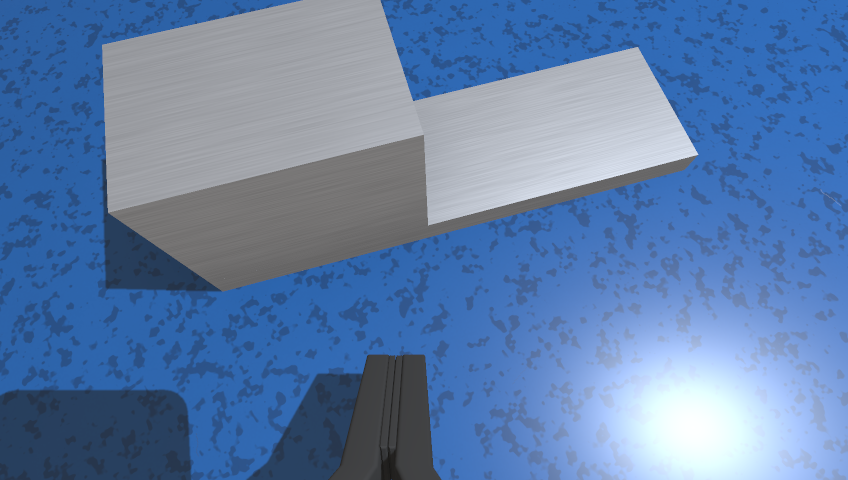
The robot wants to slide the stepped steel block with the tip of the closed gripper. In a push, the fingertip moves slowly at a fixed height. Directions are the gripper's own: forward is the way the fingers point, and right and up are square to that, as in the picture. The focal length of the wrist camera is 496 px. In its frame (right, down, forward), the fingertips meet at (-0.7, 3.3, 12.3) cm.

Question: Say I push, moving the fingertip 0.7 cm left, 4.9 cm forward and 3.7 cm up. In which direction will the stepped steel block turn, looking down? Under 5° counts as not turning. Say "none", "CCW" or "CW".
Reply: CCW
